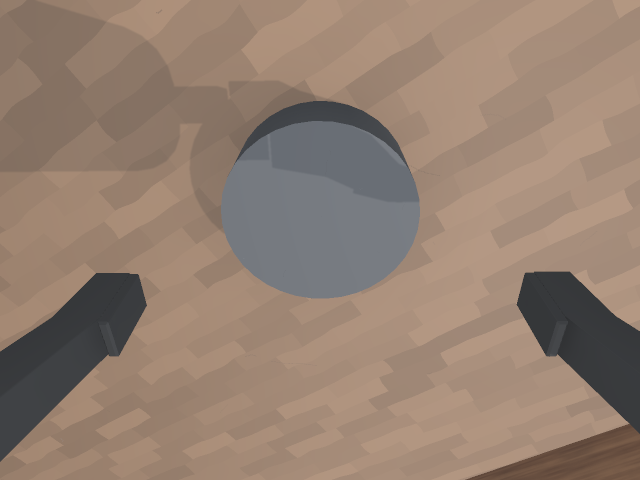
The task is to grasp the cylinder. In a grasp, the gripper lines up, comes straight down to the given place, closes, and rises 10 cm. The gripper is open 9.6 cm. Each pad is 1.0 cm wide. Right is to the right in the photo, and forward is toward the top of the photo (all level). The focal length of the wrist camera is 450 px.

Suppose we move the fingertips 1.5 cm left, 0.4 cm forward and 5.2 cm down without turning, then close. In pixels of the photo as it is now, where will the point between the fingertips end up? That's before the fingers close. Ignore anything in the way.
(288, 191)

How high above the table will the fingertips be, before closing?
1.9 cm

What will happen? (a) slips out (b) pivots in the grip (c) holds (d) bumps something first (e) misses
c

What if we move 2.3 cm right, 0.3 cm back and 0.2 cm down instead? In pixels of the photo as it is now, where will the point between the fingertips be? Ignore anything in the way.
(417, 294)

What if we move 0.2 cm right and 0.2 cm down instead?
(337, 285)

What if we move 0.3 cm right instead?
(342, 289)

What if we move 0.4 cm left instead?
(315, 288)
